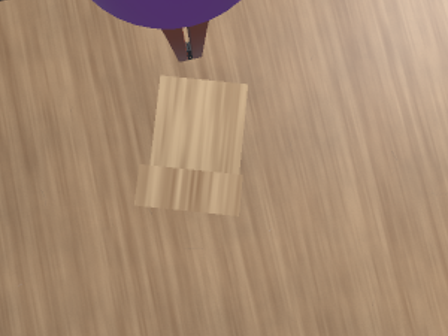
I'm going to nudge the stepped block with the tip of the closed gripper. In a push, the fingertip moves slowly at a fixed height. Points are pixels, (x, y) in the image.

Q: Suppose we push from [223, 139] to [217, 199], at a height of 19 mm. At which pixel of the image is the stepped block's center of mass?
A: [194, 165]

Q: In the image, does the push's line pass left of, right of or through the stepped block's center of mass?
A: Right of it

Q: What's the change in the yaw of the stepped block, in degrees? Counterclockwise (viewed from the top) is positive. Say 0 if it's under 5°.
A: -27
